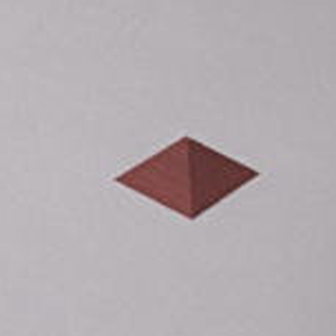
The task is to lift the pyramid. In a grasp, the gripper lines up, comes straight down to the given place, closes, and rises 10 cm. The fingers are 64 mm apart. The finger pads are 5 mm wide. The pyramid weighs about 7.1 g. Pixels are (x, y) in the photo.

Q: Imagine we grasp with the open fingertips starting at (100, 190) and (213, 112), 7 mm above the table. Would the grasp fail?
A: Yes.
